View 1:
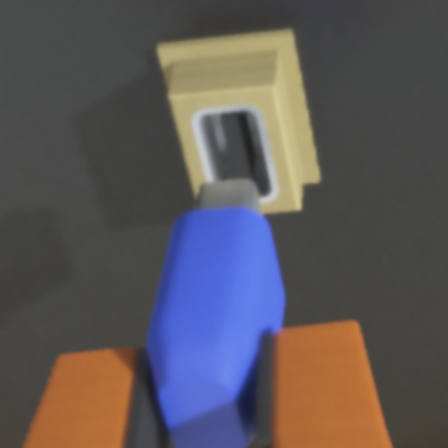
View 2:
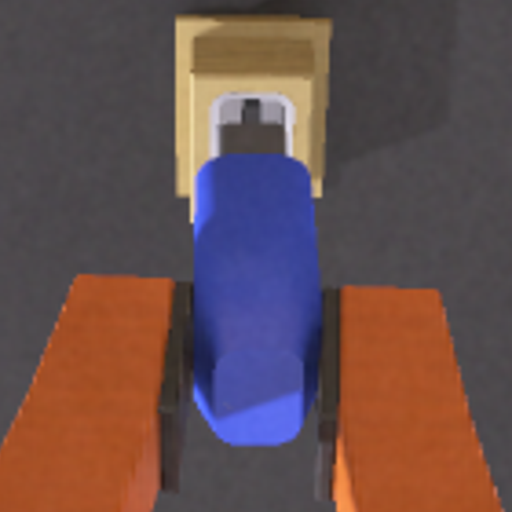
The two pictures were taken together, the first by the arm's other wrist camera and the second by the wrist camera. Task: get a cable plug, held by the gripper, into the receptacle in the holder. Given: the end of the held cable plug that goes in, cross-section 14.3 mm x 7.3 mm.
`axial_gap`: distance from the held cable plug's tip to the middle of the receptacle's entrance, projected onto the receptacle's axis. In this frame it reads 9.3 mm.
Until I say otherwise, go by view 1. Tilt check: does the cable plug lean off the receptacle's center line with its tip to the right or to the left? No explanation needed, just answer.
Right

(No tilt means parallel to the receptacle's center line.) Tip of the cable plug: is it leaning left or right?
Right.

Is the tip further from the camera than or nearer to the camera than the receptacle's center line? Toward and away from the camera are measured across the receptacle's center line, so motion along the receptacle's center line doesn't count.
Further

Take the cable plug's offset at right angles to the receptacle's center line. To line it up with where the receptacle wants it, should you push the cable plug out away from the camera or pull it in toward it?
Pull in

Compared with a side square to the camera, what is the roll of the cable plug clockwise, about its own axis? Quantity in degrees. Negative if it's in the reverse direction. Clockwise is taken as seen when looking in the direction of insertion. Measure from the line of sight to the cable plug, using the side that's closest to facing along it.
-18.0

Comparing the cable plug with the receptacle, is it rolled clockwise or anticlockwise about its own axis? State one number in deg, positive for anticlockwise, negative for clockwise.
0.0

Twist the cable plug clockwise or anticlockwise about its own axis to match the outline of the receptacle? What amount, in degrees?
0.0°
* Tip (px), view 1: (236, 224)
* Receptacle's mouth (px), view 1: (236, 156)
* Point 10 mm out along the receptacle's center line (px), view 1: (229, 206)
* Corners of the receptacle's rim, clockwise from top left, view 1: (196, 114), (254, 108), (273, 196), (218, 201)
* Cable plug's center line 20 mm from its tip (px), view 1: (217, 335)
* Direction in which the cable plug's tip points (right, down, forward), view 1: [0.08, -0.60, 0.80]
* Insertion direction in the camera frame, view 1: [0.05, -0.62, 0.78]
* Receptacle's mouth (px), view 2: (251, 152)
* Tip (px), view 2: (250, 175)
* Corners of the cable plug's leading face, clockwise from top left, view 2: (217, 121), (286, 121), (282, 226), (216, 226)
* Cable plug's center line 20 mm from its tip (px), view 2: (255, 301)
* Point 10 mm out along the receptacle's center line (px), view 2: (251, 205)
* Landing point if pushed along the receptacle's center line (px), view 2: (250, 127)
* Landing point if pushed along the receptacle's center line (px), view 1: (242, 177)

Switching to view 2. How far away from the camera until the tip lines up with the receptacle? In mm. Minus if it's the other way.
3.6

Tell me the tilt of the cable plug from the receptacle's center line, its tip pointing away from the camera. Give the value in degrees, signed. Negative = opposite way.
-2.0

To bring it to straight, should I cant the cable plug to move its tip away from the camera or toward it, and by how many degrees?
Tip away from the camera, 2.0°
